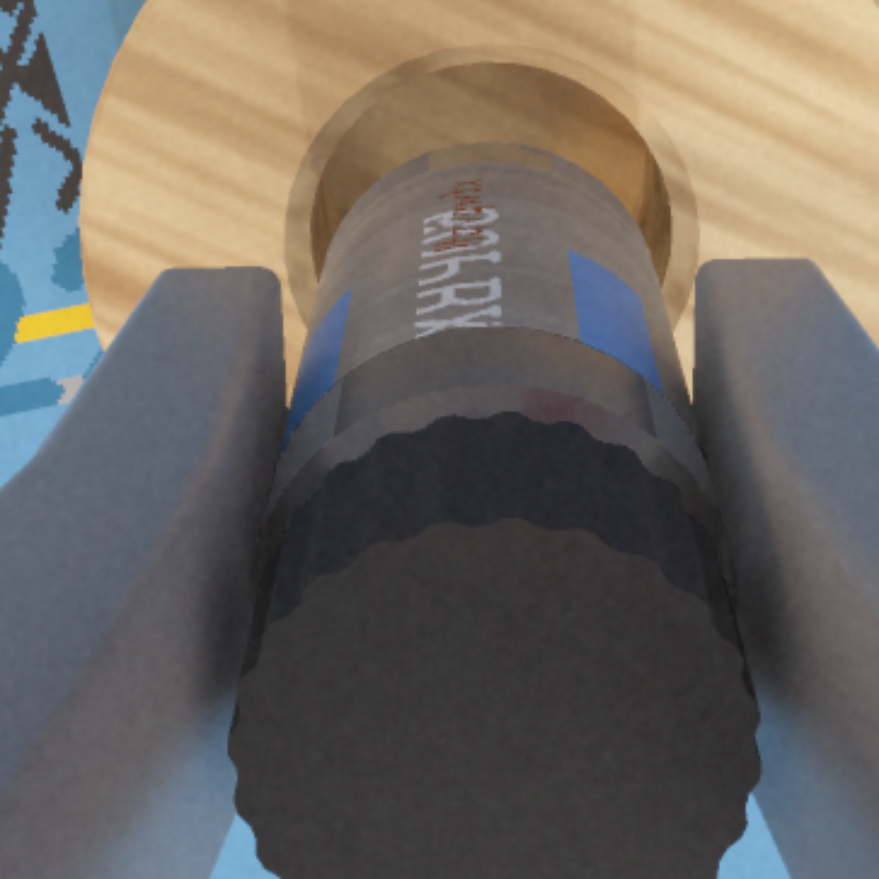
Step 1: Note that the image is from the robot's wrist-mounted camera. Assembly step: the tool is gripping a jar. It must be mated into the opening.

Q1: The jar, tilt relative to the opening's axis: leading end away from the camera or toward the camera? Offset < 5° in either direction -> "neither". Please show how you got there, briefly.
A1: Leading end at (488, 296)
50 mm back along its center line: (493, 612)
If it were straight, that would be at (509, 645)
The difference has a component of 33.2 px toward the camera
At about 16.05 px/mm, that's 33.2 / 16.05 = 2.1 mm
Its back end leans asin(2.1 / 50) = 2° that way, so its leading end points away from the camera
Final answer: neither

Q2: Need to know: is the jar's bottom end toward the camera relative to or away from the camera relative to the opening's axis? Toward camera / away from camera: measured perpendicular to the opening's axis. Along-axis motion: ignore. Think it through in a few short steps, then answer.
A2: Leading end at (488, 296), opening at (492, 246)
Gap along the axis ≈ 5.7 mm
Pushed straight in, it lands at (486, 270)
Its miss has a component of 23.6 px away from the camera
Scale that way ≈ 11.47 px/mm
Offset = 23.6 / 11.47 = 2.1 mm
Final answer: Away

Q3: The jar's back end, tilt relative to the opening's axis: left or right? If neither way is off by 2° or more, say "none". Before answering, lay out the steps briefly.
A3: Leading end at (488, 296)
50 mm back along its center line: (493, 612)
If it were straight, that would be at (509, 645)
The difference has a component of 14.0 px left
At about 18.55 px/mm, that's 14.0 / 18.55 = 0.8 mm
Its back end leans asin(0.8 / 50) = 1° that way, so its leading end points right
Final answer: none

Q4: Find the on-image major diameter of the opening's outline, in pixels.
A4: 366 px

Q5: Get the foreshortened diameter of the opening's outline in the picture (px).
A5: 340 px

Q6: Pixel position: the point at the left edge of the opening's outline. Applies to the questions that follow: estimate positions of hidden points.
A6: (309, 258)

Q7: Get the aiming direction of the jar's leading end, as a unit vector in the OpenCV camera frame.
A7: [-0.02, -0.31, 0.95]
